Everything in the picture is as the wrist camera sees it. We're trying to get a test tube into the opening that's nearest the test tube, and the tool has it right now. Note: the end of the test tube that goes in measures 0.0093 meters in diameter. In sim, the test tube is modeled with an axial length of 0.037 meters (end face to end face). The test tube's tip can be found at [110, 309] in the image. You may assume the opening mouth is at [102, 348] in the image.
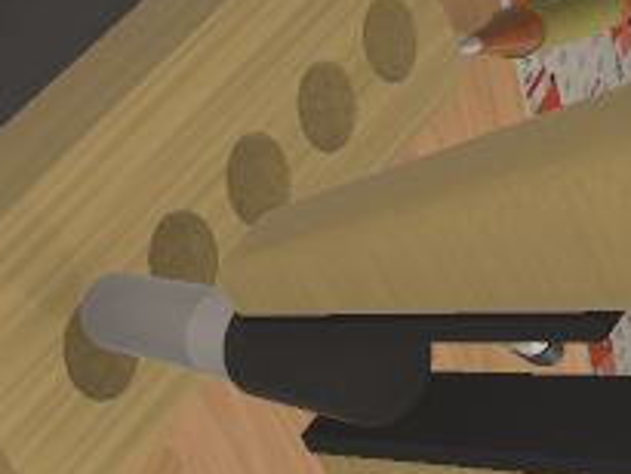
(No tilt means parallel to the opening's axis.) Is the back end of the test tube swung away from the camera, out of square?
No

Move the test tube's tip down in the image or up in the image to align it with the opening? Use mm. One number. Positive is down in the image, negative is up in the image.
4.7

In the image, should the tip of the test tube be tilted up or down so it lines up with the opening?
down

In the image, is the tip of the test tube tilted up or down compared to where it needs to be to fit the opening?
up

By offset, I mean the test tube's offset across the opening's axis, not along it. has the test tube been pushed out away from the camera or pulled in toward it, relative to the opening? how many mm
pulled in toward the camera, 1.1 mm

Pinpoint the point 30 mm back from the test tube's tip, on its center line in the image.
[318, 352]

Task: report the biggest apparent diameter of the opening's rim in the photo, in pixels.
106 px

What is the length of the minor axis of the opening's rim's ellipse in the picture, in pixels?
76 px

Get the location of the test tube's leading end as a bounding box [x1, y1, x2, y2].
[80, 274, 139, 344]

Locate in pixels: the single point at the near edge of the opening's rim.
[63, 348]

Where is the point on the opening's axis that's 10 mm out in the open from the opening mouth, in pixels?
[172, 349]

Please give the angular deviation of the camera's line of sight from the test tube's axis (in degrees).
38.9 deg

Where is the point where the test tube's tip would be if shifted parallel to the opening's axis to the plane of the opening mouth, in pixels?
[95, 309]

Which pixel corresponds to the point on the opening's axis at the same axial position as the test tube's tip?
[117, 348]

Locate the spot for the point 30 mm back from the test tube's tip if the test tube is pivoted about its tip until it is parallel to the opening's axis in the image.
[360, 303]
